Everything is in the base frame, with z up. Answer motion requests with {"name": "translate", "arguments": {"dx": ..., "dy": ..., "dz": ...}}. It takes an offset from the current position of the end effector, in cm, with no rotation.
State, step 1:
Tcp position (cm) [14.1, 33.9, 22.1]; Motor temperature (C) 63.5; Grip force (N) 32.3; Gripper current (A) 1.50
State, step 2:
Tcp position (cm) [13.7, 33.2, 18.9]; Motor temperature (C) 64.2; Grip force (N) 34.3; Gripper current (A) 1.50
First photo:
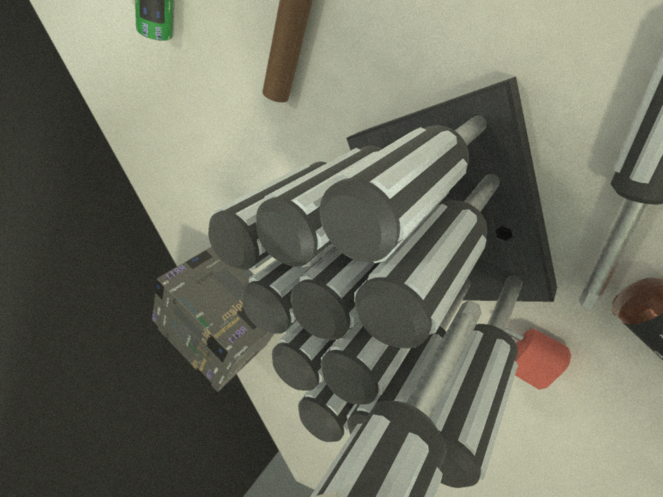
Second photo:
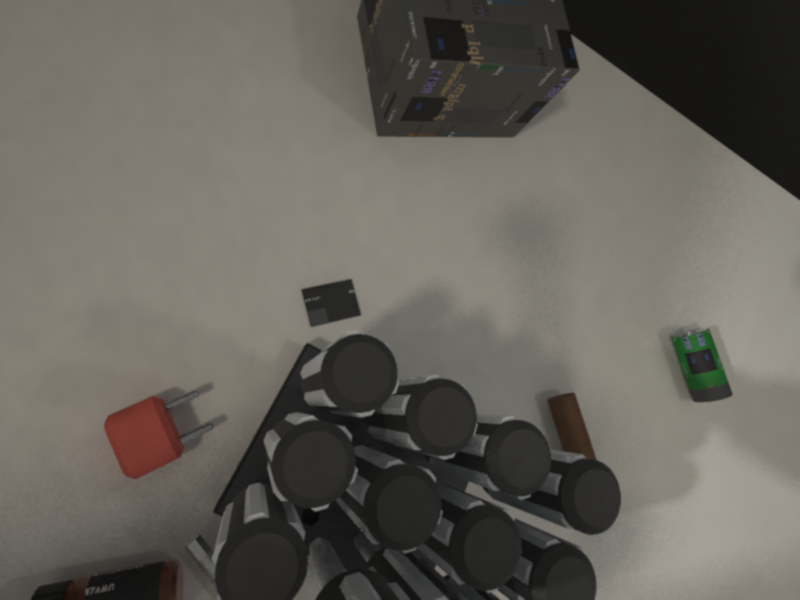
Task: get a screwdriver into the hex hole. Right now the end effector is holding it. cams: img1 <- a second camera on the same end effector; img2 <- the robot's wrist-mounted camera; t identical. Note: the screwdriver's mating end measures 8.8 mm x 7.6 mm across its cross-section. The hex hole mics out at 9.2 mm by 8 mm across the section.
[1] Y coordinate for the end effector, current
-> 33.2 cm
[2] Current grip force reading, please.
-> 34.3 N
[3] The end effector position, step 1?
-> [14.1, 33.9, 22.1]
